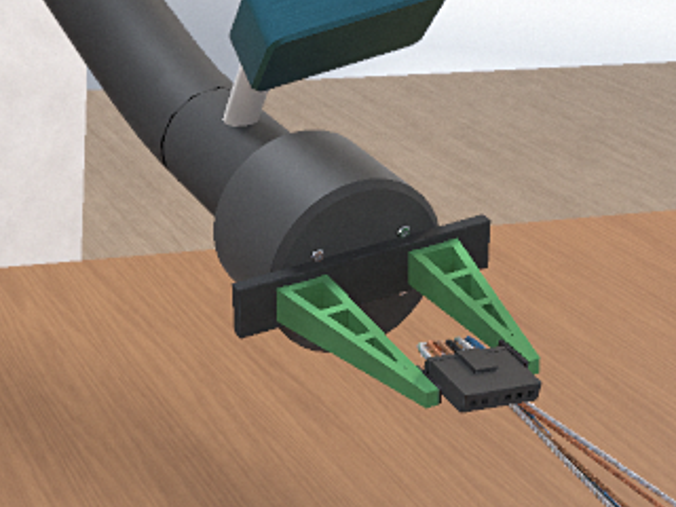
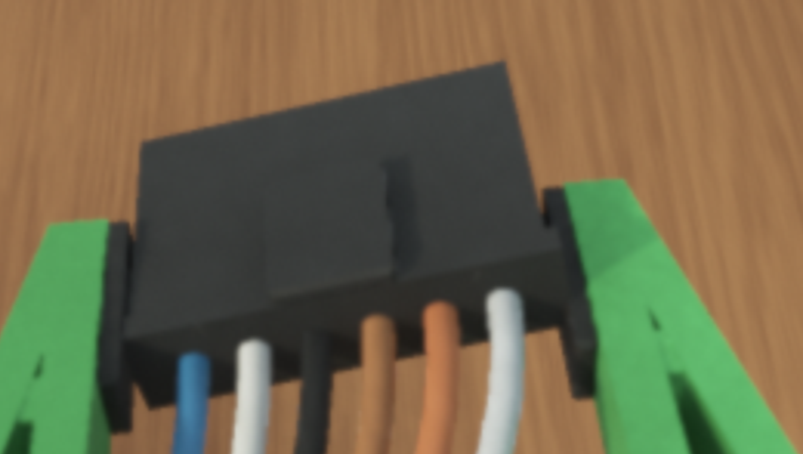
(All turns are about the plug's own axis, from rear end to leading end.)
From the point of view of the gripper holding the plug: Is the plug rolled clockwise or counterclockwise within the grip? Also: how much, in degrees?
counterclockwise, 9.7°

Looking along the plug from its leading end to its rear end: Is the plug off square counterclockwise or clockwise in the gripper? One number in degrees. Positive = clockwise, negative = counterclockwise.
9.7

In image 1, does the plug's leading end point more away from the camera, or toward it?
toward

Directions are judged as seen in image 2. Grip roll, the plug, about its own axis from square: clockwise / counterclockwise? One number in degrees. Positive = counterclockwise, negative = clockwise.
9.7
